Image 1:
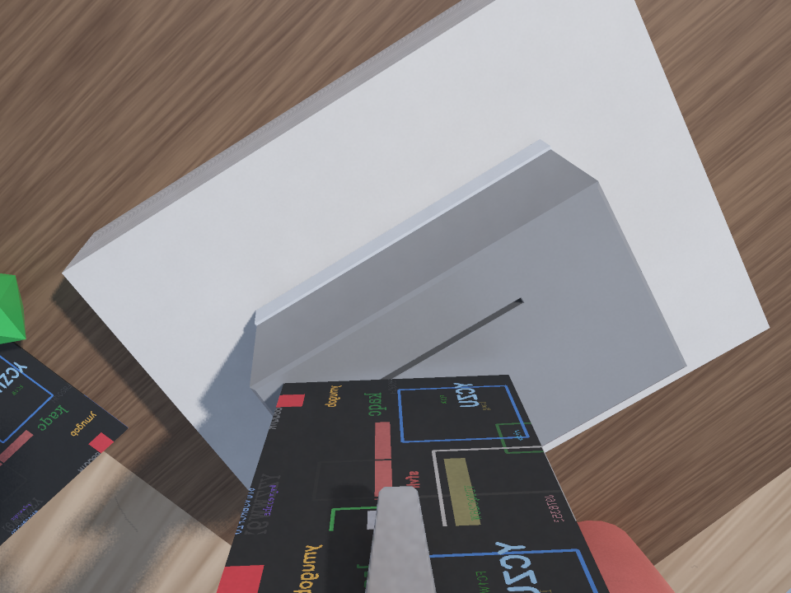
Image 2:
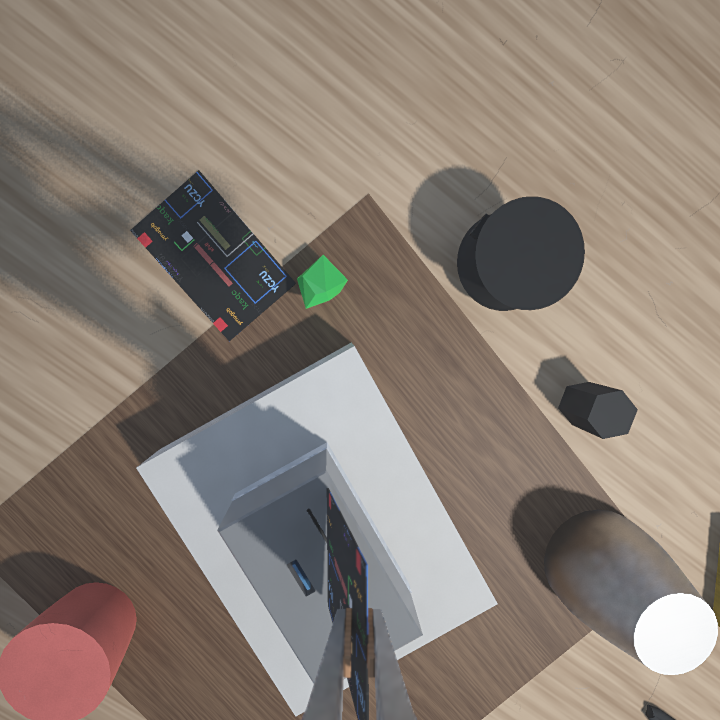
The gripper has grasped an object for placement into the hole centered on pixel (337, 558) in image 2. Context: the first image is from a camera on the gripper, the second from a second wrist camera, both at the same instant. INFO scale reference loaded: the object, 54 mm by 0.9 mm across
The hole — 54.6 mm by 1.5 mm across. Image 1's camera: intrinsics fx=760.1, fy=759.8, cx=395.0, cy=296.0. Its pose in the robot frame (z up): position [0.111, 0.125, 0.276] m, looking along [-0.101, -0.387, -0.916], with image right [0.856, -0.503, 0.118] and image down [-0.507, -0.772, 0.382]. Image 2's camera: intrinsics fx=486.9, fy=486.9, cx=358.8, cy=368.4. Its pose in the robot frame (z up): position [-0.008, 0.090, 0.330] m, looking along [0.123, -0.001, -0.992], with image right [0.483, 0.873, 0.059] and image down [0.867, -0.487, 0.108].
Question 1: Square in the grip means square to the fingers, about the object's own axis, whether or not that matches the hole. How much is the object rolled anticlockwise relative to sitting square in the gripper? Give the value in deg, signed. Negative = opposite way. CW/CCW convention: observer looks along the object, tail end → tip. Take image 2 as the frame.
0
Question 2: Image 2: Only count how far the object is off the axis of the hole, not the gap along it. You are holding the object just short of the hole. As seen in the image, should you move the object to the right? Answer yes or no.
Yes
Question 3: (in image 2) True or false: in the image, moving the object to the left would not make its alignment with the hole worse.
False
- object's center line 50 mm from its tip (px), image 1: [403, 484]
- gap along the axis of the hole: 3 mm
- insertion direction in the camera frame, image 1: [-0.12, -0.38, 0.92]
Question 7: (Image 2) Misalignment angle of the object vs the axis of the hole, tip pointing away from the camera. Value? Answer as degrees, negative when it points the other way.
5
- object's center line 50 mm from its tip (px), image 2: [346, 598]
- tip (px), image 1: [396, 380]
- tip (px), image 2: [328, 546]
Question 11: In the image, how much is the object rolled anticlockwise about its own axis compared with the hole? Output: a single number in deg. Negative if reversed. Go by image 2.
-29
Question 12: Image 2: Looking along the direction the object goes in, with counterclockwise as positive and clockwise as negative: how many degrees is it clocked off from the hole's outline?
-29°
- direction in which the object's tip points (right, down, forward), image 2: [-0.19, -0.01, 0.98]
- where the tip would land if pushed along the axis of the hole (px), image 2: [328, 543]
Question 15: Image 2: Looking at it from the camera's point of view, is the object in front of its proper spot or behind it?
front
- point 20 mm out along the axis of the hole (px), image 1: [437, 399]
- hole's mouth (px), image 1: [423, 357]
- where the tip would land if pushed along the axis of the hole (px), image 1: [395, 375]
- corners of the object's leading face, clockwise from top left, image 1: [289, 382], [502, 374], [502, 377], [289, 386]
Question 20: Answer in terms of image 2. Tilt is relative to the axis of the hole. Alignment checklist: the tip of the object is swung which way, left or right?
left
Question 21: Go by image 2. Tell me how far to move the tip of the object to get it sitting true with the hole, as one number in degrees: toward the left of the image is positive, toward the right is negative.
-8°
